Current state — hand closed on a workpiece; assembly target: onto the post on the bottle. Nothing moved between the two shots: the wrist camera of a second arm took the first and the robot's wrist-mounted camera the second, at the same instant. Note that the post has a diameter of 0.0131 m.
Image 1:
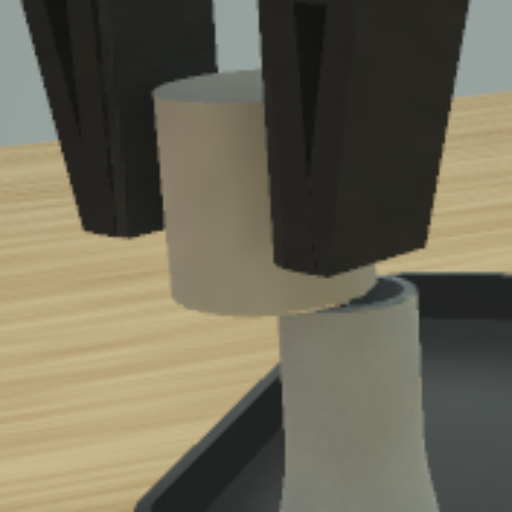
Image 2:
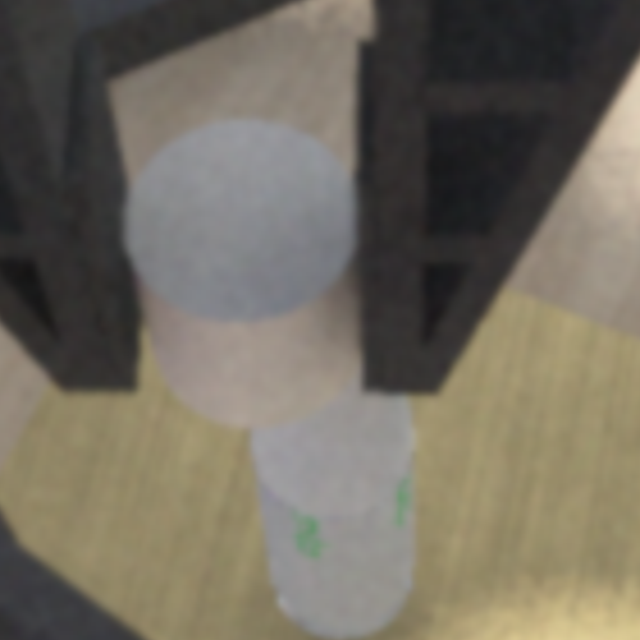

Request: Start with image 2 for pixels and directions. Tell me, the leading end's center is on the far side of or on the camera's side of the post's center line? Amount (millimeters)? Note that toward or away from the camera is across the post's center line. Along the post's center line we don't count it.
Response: camera's side, 3.3 mm
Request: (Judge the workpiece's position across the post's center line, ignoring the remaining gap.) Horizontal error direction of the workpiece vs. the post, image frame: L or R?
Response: L
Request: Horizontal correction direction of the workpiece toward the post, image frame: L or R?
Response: R
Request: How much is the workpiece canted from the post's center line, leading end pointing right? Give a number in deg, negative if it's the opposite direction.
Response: +1
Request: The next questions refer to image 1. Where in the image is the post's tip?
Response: (346, 291)
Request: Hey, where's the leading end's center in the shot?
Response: (274, 289)
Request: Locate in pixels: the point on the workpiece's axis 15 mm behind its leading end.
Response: (262, 129)
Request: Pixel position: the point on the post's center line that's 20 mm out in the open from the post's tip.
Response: (335, 76)
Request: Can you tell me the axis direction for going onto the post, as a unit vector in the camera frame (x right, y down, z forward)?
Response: [0.04, 0.97, 0.25]
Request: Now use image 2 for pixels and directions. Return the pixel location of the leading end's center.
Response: (259, 333)
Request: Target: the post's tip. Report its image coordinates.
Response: (322, 296)
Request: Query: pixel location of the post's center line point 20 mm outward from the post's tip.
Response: (313, 171)
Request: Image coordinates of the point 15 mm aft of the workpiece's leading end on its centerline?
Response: (246, 245)
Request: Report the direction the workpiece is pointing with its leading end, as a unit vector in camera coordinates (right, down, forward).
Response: [0.01, 0.41, 0.91]
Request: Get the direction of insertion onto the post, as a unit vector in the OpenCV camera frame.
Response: [0.00, 0.42, 0.91]
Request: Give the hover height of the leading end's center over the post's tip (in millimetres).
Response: 0.3 mm
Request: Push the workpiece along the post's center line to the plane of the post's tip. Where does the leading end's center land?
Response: (259, 335)
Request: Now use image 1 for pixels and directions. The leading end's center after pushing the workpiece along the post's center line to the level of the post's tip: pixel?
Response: (274, 292)
